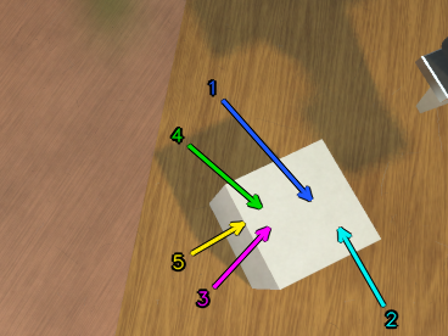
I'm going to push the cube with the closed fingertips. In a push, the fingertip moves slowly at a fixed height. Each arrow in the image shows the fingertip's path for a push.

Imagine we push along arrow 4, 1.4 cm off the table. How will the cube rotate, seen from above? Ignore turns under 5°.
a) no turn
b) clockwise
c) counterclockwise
a
